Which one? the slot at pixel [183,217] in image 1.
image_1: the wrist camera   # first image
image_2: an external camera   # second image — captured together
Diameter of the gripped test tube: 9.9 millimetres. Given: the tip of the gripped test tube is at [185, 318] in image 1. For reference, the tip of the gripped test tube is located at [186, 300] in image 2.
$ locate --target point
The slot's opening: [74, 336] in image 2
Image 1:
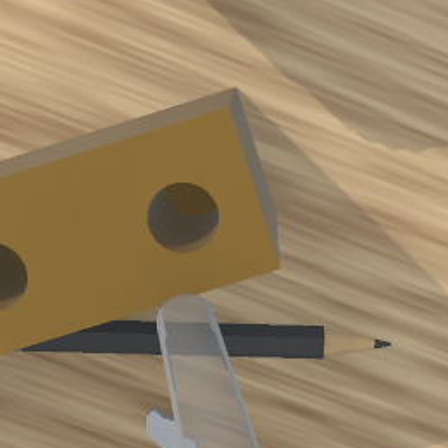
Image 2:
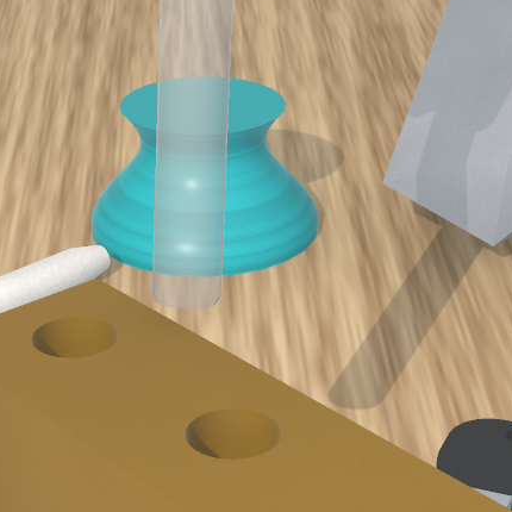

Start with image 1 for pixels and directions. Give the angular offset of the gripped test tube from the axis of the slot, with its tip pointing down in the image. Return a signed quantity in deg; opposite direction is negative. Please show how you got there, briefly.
Tip at [185, 318]
30 mm back along its center line: [206, 400]
If it were straight, that would be at [170, 377]
The difference has a component of 25.0 px down in the image
At about 6.69 px/mm, that's 25.0 / 6.69 = 3.7 mm
Its tail end leans asin(3.7 / 30) = 7° that way, so its tip points up in the image
Final answer: -7
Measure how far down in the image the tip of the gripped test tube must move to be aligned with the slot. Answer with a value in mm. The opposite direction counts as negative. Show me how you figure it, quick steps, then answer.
Tip at [185, 318], slot at [183, 217]
Gap along the axis ≈ 2.0 mm
Pushed straight in, it lands at [186, 315]
Its miss has a component of 97.5 px down in the image
Scale that way ≈ 5.73 px/mm
Offset = 97.5 / 5.73 = 17.0 mm
Final answer: -17.0
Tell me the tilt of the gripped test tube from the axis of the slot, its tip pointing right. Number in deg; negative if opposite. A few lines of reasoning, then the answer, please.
Tip at [185, 318]
30 mm back along its center line: [206, 400]
If it were straight, that would be at [170, 377]
The difference has a component of 35.6 px right
At about 7.03 px/mm, that's 35.6 / 7.03 = 5.1 mm
Its tail end leans asin(5.1 / 30) = 10° that way, so its tip points left
Final answer: -10
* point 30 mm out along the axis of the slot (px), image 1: [167, 256]
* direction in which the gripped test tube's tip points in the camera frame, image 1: [-0.18, -0.31, 0.93]
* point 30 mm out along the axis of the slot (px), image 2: [63, 137]
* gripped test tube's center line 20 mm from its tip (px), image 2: [191, 163]
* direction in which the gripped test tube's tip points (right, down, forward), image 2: [-0.04, 0.97, 0.24]
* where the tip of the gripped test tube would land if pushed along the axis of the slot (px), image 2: [186, 313]
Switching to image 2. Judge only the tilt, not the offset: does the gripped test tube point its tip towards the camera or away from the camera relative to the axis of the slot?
towards
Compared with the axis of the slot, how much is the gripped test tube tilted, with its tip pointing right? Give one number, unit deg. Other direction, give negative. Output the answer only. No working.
-4
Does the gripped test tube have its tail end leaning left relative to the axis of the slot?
no
